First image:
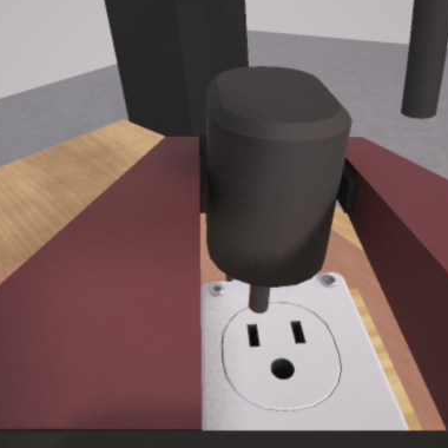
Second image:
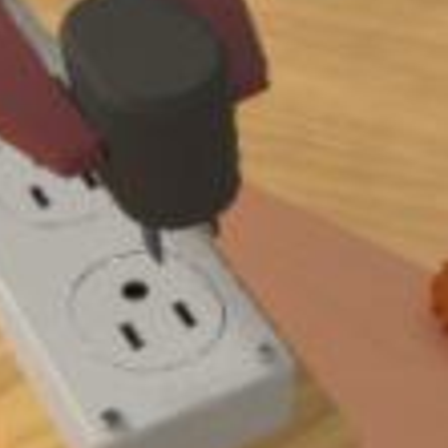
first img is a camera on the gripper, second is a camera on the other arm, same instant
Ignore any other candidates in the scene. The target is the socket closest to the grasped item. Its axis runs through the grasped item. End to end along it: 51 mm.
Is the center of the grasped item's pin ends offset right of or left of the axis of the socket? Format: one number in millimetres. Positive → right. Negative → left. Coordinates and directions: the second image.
5

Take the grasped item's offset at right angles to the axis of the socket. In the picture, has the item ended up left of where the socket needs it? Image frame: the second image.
No

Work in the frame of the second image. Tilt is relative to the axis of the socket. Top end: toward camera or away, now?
toward

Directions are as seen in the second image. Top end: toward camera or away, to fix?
away

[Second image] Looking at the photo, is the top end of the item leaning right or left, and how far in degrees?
Left, 6°

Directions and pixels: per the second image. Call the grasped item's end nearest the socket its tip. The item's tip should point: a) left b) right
a

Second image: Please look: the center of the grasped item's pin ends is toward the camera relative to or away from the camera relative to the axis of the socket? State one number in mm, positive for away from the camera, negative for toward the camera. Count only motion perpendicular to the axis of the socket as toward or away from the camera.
2

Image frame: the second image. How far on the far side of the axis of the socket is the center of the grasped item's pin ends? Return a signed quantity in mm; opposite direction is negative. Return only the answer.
2

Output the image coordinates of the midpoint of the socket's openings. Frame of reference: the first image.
[278, 349]

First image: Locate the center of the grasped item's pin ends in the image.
[255, 288]

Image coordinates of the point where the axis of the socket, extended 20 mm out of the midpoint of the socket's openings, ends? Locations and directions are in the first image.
[277, 296]

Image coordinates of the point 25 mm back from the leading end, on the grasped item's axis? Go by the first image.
[262, 205]

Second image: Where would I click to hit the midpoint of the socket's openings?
[147, 308]

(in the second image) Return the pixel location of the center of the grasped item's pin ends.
[170, 225]

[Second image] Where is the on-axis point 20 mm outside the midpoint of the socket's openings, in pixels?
[146, 245]

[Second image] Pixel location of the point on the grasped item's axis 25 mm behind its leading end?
[157, 139]

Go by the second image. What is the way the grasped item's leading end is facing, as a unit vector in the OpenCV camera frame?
[0.14, 0.59, 0.79]

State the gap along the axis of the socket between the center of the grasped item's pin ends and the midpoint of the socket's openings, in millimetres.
23

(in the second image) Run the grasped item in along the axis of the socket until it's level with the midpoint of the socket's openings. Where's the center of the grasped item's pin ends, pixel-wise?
[170, 300]

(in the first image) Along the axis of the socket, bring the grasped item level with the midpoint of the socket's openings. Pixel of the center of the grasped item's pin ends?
[258, 350]
